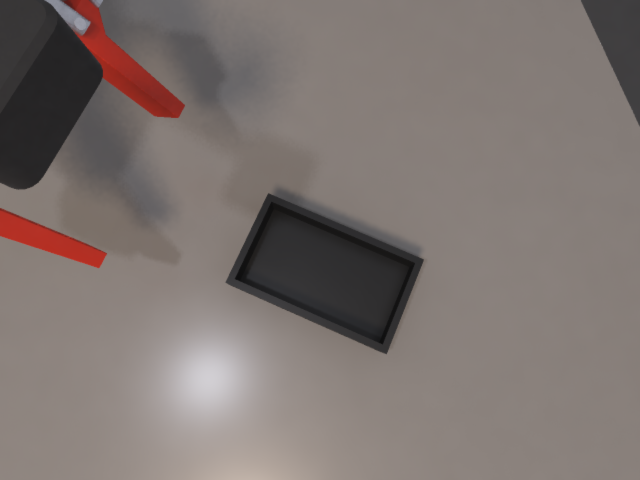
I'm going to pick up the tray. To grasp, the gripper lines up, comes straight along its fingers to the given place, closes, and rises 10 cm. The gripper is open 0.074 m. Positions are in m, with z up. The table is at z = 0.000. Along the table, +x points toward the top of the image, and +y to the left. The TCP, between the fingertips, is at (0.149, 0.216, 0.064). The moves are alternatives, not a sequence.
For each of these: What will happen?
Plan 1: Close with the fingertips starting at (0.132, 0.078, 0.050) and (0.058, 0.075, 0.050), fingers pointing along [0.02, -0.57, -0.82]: The fingers miss it, and close on air.
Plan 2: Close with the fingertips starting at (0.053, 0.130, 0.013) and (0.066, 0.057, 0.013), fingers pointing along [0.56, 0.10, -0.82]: It slips out as the fingers close.
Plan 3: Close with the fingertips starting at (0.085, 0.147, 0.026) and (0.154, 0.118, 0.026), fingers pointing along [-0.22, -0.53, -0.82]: A finger catches its edge, and pushes it aside.
